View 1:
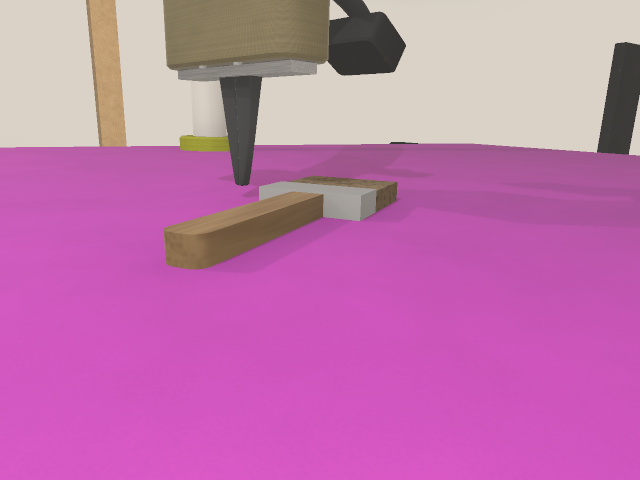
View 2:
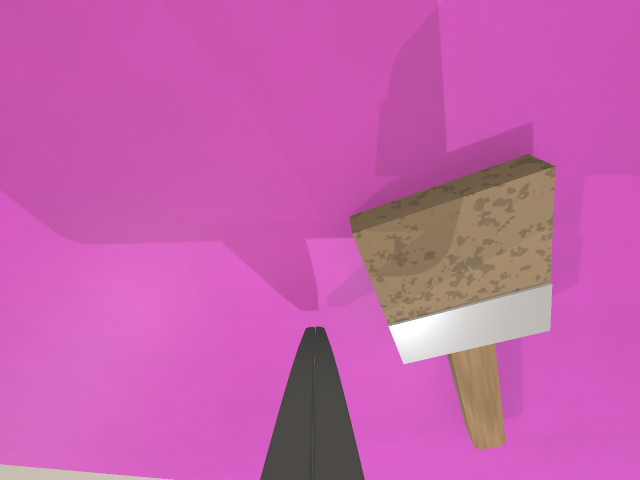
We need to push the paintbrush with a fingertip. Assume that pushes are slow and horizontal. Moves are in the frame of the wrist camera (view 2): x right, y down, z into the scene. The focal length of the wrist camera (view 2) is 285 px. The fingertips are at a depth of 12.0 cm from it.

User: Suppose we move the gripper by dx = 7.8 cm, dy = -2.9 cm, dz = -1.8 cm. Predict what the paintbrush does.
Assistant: It slides, and turns clockwise by about 30° (seen from above).
